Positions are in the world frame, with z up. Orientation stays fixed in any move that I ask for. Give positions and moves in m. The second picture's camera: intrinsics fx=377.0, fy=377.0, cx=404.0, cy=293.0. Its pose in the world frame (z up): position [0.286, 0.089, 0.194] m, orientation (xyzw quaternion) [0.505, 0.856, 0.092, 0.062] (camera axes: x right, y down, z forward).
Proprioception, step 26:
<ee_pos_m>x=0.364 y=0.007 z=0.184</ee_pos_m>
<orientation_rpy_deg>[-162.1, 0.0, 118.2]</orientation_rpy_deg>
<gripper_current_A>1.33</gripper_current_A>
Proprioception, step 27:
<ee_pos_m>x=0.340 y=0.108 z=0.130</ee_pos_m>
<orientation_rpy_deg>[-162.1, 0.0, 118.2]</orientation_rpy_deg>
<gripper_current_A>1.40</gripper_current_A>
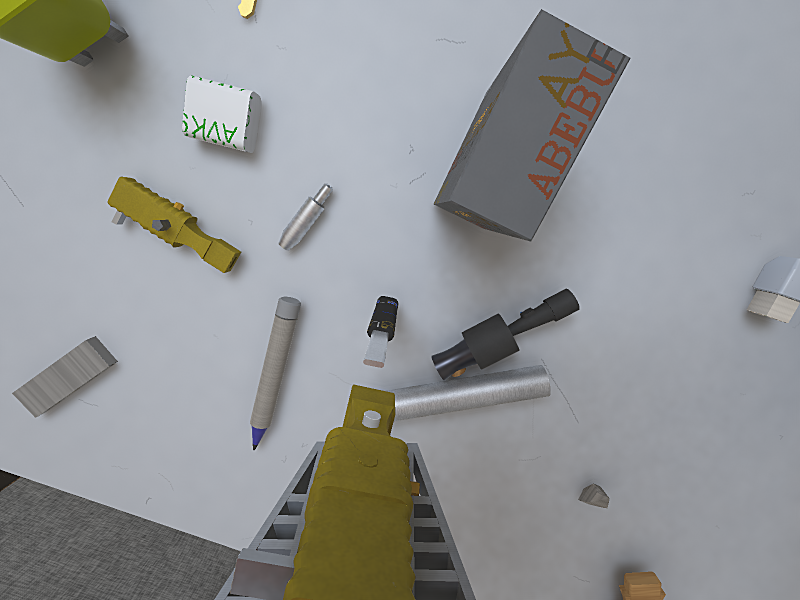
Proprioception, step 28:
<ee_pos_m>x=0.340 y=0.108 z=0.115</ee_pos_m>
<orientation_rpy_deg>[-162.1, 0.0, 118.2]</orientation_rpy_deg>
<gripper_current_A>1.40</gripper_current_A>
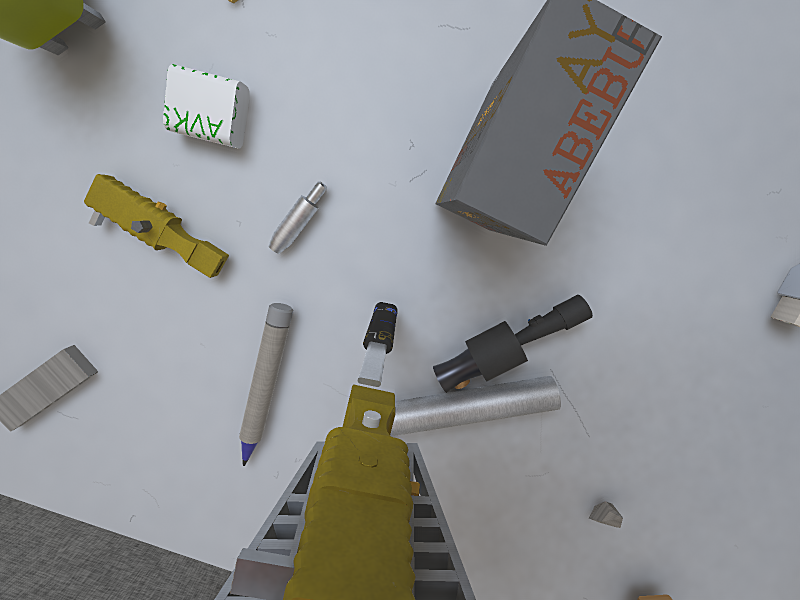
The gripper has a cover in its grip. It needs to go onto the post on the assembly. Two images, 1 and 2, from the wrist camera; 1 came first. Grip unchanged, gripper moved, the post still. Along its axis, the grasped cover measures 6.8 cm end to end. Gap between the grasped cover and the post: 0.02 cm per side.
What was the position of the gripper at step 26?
x=0.364 y=0.007 z=0.184
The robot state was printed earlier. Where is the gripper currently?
x=0.340 y=0.108 z=0.115
